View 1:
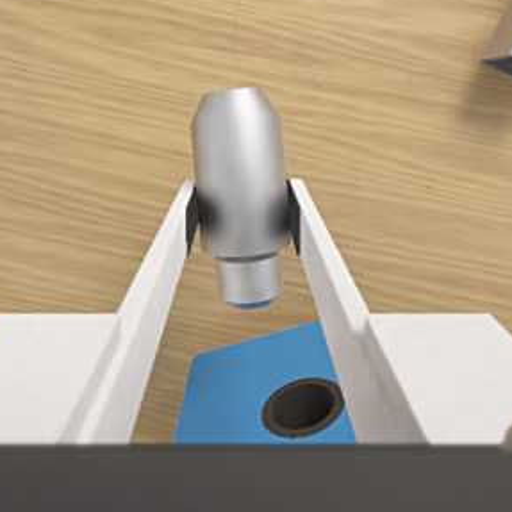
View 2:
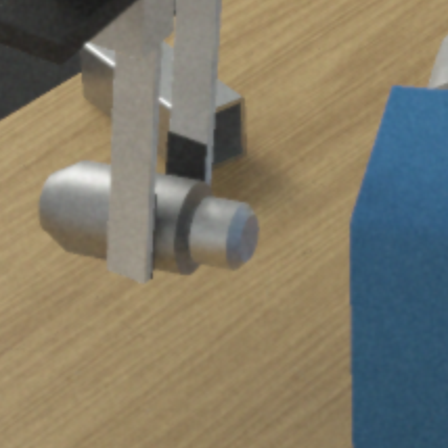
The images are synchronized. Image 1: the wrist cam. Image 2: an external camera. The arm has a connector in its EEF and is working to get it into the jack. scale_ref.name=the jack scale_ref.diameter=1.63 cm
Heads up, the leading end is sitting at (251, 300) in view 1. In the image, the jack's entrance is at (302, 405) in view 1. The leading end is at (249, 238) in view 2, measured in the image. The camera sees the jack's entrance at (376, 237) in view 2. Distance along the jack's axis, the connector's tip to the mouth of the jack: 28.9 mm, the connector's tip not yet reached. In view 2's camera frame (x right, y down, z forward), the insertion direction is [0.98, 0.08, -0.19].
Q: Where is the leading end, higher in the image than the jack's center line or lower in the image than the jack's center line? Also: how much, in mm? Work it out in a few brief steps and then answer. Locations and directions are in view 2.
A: Leading end at (249, 238), jack at (376, 237)
Gap along the axis ≈ 28.9 mm
Pushed straight in, it lands at (372, 250)
Its miss has a component of 13.2 px toward the bottom of the picture
Scale that way ≈ 4.35 px/mm
Offset = 13.2 / 4.35 = 3.0 mm
So: 3.0 mm lower
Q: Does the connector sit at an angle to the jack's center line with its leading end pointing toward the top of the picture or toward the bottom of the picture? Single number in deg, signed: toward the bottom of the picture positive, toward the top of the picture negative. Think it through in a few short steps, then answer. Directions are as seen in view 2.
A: Leading end at (249, 238)
50 mm back along its center line: (58, 202)
If it were straight, that would be at (41, 218)
The difference has a component of 16.9 px toward the top of the picture
At about 4.22 px/mm, that's 16.9 / 4.22 = 4.0 mm
Its rear end leans asin(4.0 / 50) = 5° that way, so its leading end points toward the bottom of the picture
So: +5
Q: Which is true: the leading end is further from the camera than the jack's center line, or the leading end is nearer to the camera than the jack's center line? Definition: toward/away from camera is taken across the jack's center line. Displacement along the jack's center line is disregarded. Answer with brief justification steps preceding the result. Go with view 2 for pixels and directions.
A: View 2: leading end at (249, 238), jack at (376, 237)
View 1: leading end at (251, 300), jack at (302, 405)
Let g be the gap along the axis, d the offset away from view 2's camera, and s the offset downward in view 2
s ≈ 3.0 mm
In view 2 it looks 29.2 mm out along the axis: 0.99 g - 0.14 d = 29.2
In view 1 it looks -4.8 mm across the axis (right is positive): 0.85 d - 0.53 s = -4.8
Solving: g = 29.0 mm, d = -3.8 mm
So: Nearer
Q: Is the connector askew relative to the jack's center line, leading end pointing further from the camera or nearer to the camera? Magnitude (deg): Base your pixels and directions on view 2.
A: 11 deg nearer
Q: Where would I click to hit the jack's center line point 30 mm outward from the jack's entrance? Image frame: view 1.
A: (268, 291)
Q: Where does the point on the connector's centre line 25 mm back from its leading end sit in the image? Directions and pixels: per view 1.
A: (242, 199)
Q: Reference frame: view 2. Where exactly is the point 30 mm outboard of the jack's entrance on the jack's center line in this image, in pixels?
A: (249, 225)
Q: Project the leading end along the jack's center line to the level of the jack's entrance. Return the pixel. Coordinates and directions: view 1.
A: (283, 409)
